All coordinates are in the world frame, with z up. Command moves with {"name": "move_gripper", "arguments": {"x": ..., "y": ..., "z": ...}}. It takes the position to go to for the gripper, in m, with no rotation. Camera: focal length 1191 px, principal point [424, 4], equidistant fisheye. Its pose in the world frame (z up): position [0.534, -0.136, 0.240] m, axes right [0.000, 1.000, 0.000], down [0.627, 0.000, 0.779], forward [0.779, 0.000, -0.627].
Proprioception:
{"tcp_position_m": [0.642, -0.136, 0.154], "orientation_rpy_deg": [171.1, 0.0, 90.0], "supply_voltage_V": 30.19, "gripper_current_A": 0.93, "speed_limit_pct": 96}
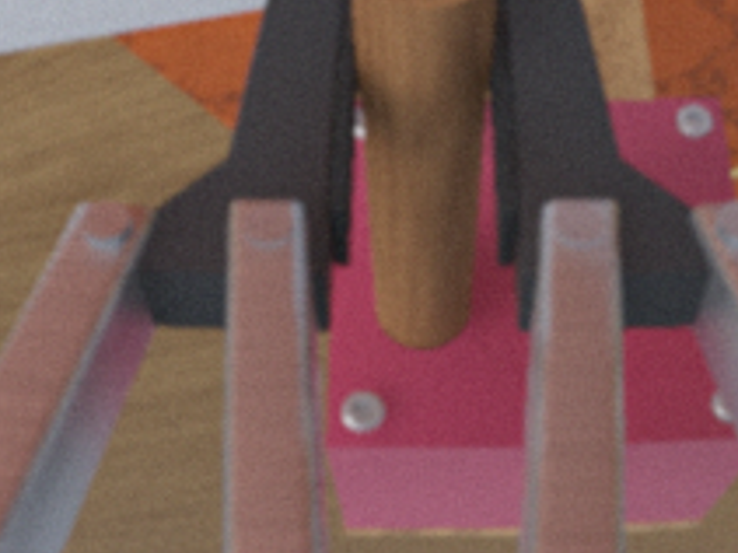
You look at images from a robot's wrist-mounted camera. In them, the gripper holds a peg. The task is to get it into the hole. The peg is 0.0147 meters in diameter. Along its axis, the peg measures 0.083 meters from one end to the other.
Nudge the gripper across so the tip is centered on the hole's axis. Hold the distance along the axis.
{"name": "move_gripper", "arguments": {"x": 0.642, "y": -0.136, "z": 0.154}}
